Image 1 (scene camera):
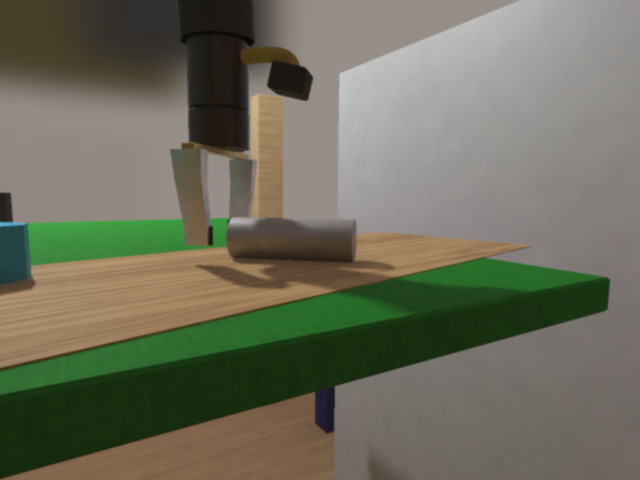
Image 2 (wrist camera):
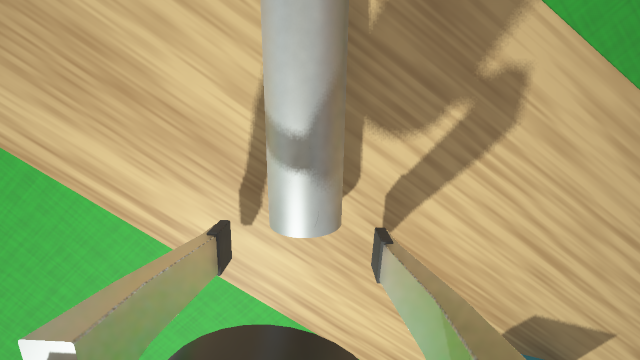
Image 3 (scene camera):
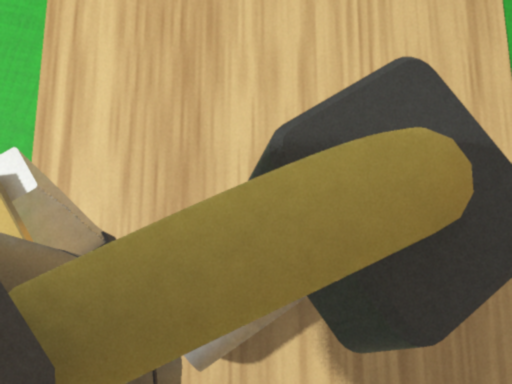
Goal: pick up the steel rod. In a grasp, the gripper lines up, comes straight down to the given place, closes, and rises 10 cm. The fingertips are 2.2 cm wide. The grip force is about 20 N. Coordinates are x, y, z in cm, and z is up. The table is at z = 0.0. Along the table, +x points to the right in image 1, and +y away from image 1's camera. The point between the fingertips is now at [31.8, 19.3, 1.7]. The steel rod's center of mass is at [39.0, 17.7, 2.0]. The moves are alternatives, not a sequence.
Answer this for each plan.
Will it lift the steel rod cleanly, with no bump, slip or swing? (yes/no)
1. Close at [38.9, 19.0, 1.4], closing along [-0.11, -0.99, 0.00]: yes
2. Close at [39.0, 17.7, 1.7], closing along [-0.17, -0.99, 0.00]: yes
